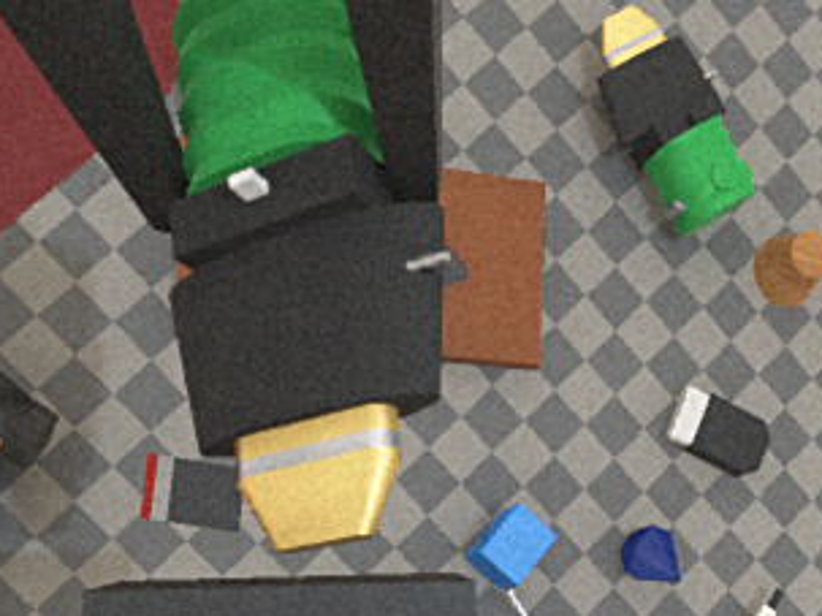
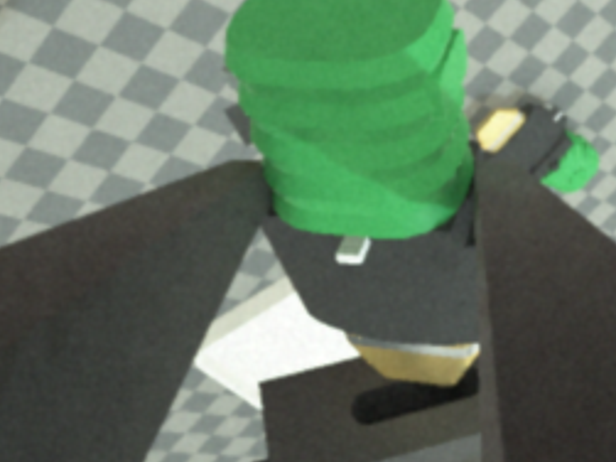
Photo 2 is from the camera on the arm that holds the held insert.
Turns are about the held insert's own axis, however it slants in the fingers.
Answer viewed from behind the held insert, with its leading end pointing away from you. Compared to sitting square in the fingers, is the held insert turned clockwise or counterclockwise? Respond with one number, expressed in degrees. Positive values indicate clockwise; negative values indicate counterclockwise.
13
